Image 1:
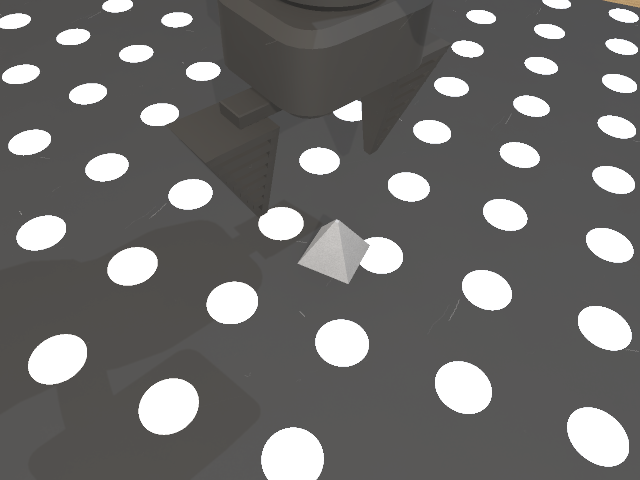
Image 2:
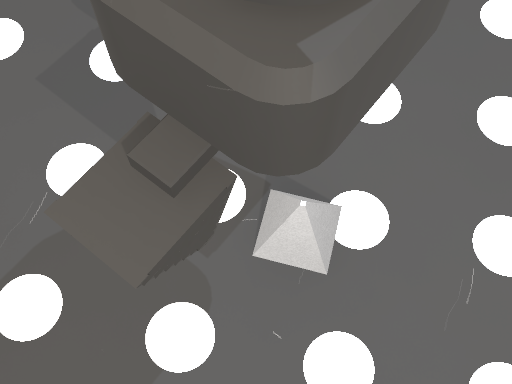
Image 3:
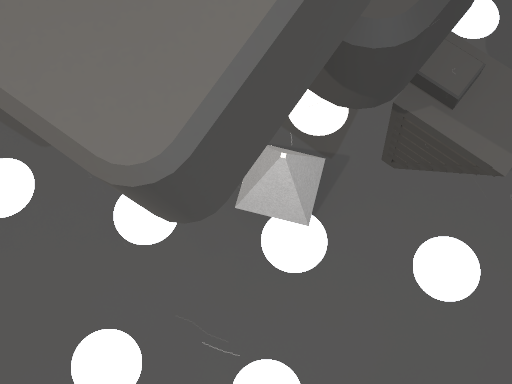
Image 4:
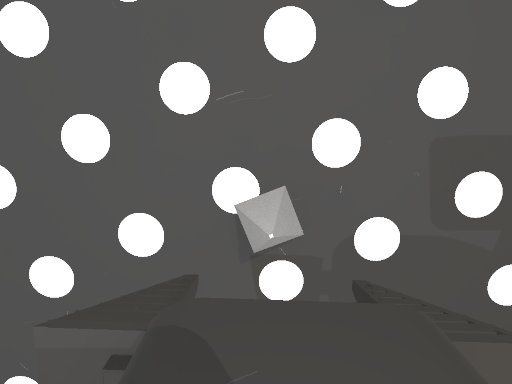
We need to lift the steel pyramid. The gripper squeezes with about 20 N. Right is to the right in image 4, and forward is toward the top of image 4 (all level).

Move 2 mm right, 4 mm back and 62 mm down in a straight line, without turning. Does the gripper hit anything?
Yes
